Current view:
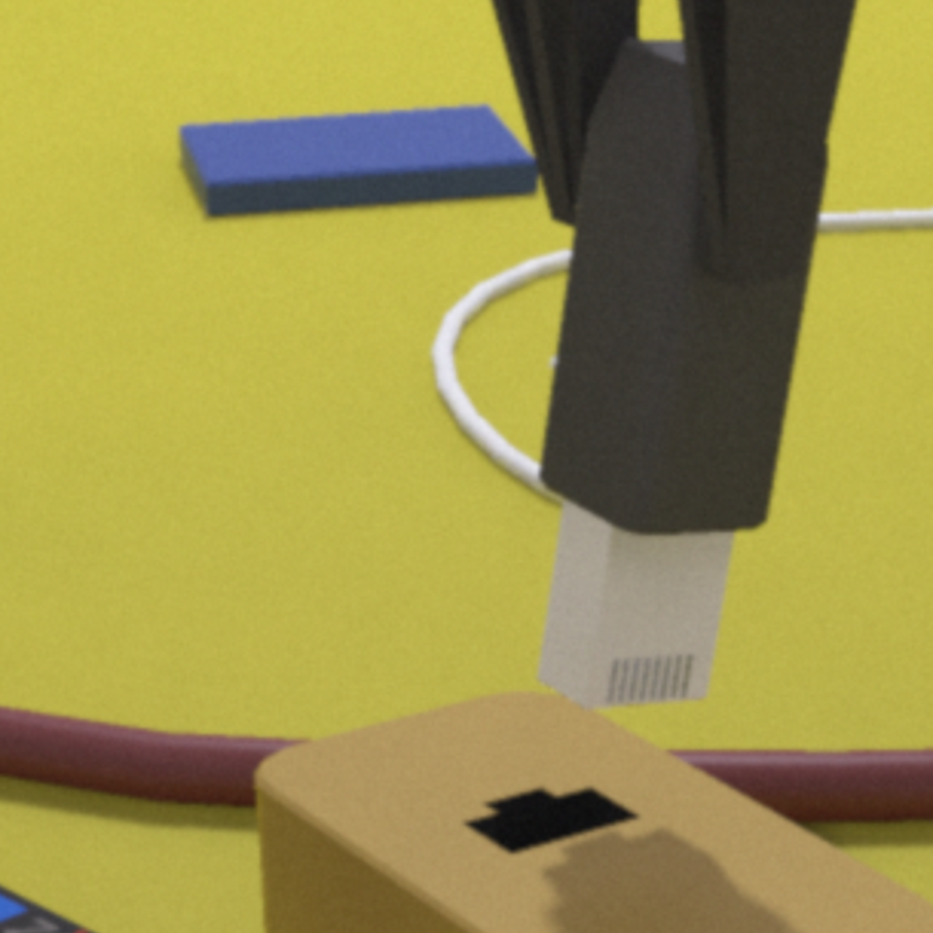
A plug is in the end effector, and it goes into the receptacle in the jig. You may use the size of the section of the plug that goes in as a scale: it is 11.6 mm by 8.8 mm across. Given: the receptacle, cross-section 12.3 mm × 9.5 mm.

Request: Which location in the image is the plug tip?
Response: [621, 691]
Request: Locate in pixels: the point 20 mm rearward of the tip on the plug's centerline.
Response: [661, 442]
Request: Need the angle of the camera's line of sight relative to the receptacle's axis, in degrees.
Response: 66
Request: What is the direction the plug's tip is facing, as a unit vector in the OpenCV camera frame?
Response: [-0.13, 0.91, 0.39]
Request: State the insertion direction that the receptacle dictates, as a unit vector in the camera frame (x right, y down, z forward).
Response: [0.03, 0.89, 0.45]
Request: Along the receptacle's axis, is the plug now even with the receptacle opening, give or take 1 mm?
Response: no
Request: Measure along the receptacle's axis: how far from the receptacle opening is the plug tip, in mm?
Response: 11 mm
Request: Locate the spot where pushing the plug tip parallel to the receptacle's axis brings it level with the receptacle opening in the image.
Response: [622, 821]
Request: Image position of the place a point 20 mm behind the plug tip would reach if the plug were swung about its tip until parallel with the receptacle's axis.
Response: [620, 444]
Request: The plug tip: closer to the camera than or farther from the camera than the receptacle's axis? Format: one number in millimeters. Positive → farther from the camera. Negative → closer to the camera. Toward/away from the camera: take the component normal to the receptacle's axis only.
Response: 0
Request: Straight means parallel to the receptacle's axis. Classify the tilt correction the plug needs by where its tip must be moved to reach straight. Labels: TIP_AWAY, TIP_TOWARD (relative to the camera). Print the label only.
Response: TIP_AWAY
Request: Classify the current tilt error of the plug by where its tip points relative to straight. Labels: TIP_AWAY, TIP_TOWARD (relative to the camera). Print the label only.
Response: TIP_TOWARD
